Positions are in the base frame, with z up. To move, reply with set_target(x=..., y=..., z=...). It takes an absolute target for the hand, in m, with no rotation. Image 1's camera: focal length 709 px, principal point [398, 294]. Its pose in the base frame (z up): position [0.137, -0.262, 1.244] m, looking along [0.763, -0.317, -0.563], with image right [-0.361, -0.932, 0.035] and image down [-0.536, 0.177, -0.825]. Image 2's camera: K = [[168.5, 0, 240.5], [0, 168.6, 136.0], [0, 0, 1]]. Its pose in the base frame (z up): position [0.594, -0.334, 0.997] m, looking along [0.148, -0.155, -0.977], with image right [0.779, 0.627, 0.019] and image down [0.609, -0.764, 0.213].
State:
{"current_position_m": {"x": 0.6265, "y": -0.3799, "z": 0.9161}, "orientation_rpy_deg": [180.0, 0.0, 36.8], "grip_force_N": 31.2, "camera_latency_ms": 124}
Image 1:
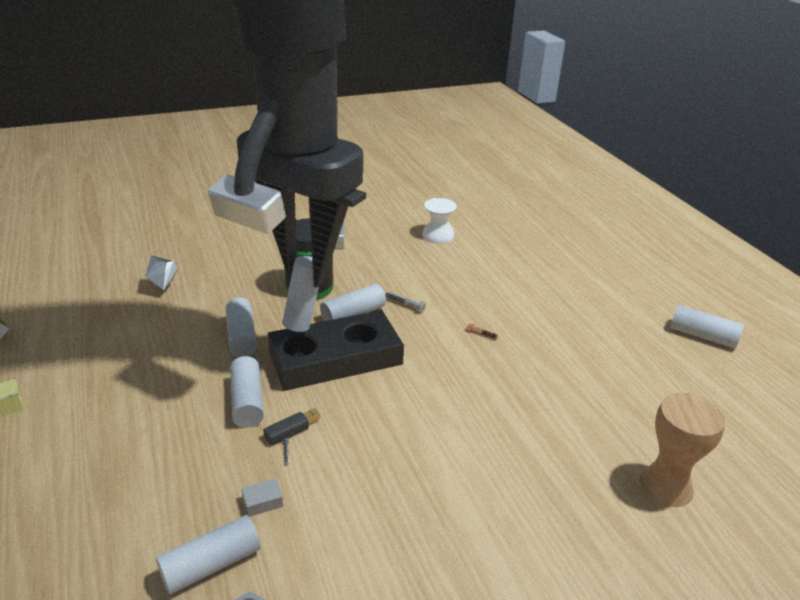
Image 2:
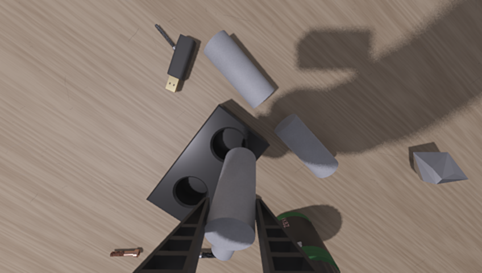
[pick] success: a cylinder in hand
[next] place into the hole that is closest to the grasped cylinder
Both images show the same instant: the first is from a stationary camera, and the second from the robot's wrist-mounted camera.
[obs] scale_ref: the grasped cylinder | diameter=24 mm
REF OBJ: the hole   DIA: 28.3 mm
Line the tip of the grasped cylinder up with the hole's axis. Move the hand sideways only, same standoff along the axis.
set_target(x=0.6135, y=-0.3791, z=0.9161)

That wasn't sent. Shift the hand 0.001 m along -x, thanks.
set_target(x=0.6255, y=-0.3799, z=0.9161)

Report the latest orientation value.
[180.0, 0.0, 36.8]
